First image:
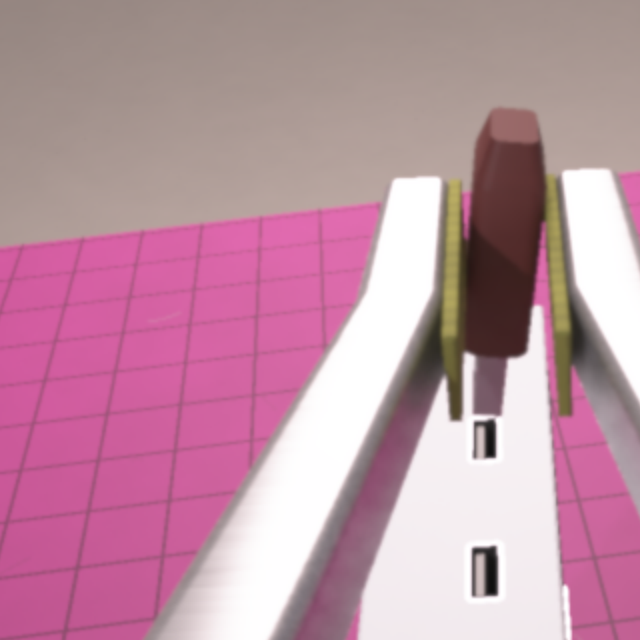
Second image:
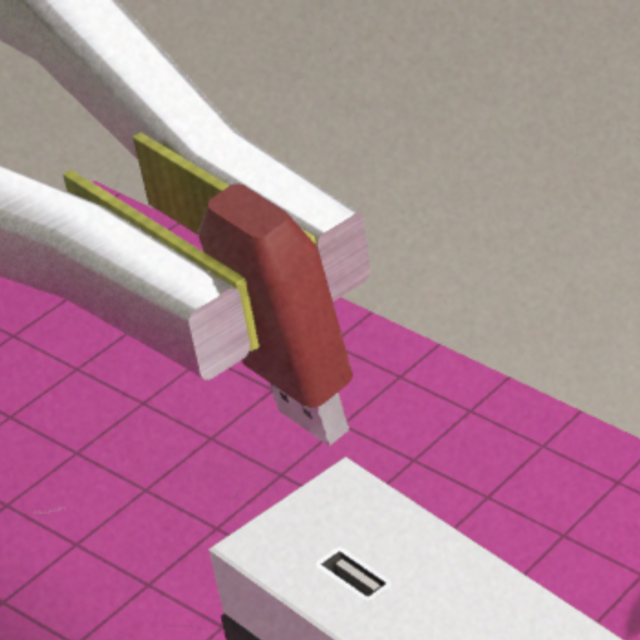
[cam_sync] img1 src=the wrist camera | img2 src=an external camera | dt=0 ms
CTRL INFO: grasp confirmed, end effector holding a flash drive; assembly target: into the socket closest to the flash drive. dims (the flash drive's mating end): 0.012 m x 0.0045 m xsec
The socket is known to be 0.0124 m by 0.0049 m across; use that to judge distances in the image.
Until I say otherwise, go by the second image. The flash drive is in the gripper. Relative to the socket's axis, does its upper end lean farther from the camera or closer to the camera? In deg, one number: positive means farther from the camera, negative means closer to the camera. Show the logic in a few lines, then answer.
Leading end at [313, 420]
30 mm back along its center line: [271, 285]
If it were straight, that would be at [289, 265]
The difference has a component of 15.1 px closer to the camera
At about 4.15 px/mm, that's 15.1 / 4.15 = 3.6 mm
Its upper end leans asin(3.6 / 30) = 7° that way, so its leading end points farther from the camera
So: -7

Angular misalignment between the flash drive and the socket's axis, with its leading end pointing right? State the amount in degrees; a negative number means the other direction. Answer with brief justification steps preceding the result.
Leading end at [313, 420]
30 mm back along its center line: [271, 285]
If it were straight, that would be at [289, 265]
The difference has a component of 20.5 px left
At about 6.93 px/mm, that's 20.5 / 6.93 = 3.0 mm
Its upper end leans asin(3.0 / 30) = 6° that way, so its leading end points right
So: 6

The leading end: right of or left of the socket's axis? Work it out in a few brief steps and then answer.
Leading end at [313, 420], socket at [353, 573]
Gap along the axis ≈ 36.7 mm
Pushed straight in, it lands at [338, 580]
Its miss has a component of 15.6 px left
Scale that way ≈ 5.8 px/mm
Offset = 15.6 / 5.8 = 2.7 mm
So: left

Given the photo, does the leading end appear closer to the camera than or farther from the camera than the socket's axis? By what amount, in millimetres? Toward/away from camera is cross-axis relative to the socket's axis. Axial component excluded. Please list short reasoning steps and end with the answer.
The second image: leading end at [313, 420], socket at [353, 573]
The first image: leading end at [486, 394], socket at [484, 571]
Let g be the gap along the axis, d the offset away from the second image's camera, and s the offset to the right in the second image
s ≈ -2.7 mm
In the second image it looks 25.1 mm out along the axis: 0.7 g + 0.71 d = 25.1
In the first image it looks 25.8 mm out along the axis: 0.72 g - 0.53 d + 0.45 s = 25.8
Solving: g = 36.8 mm, d = -1.0 mm
So: closer, 1.0 mm

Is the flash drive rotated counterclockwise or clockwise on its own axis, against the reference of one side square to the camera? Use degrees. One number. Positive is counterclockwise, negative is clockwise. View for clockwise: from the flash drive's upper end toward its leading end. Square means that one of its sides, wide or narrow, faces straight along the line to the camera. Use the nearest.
31
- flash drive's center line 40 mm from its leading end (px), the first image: [511, 154]
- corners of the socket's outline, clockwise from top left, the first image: [470, 545], [499, 544], [500, 597], [469, 599]
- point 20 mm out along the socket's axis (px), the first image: [476, 477]
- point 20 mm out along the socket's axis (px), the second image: [341, 490]
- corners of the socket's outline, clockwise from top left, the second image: [318, 564], [339, 549], [388, 583], [367, 598]
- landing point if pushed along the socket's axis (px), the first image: [502, 573]

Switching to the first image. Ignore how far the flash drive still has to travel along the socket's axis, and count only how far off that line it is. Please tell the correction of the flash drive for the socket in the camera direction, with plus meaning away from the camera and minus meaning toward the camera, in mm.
+0.9 mm

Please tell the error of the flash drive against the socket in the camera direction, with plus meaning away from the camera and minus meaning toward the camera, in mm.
-0.9 mm

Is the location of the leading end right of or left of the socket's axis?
right
